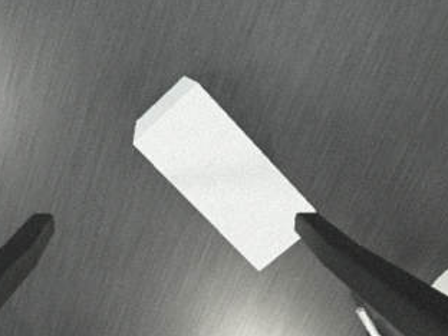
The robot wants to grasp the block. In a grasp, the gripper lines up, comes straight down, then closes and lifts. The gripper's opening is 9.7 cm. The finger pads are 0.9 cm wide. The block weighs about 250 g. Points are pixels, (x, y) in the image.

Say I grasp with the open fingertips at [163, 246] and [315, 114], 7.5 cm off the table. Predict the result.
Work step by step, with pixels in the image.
Way in: clear.
Between the pads: nothing. They close 0.8 cm short of it.
Answer: The fingers miss it, and close on air.
